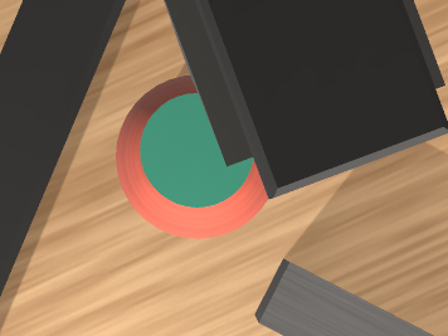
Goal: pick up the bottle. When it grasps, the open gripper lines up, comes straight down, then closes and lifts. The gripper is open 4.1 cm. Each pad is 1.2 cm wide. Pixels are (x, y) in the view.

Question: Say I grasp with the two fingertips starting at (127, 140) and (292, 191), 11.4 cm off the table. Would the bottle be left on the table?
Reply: Yes
